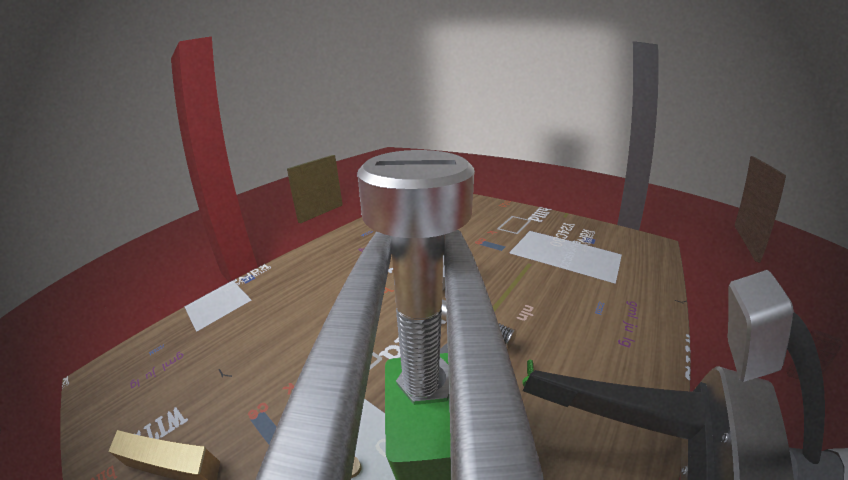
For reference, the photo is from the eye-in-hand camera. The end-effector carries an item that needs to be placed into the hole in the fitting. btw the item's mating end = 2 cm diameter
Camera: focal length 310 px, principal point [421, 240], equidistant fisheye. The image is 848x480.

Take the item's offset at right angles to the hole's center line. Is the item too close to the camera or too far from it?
Too close
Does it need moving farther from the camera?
Yes.
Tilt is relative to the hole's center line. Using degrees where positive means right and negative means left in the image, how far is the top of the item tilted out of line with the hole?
2°
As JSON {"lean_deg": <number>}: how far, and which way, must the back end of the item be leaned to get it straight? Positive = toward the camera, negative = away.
{"lean_deg": -4}
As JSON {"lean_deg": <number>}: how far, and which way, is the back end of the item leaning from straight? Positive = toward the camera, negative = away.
{"lean_deg": 4}
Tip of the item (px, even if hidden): [421, 384]
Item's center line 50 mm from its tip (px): [419, 323]
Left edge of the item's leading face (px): [404, 385]
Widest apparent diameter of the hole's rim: 37 px
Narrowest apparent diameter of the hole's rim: 28 px
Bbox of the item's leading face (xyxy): [404, 371, 437, 397]
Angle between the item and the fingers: 90°
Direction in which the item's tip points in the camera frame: [0.01, 0.86, 0.51]
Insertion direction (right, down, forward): [0.06, 0.89, 0.45]
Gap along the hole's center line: 1 mm
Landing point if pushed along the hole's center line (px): [421, 385]
